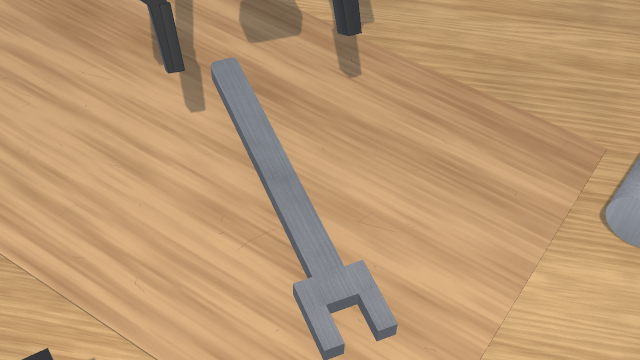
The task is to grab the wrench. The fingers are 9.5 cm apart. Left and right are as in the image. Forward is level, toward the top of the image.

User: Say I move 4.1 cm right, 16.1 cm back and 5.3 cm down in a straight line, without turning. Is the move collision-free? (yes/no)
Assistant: yes
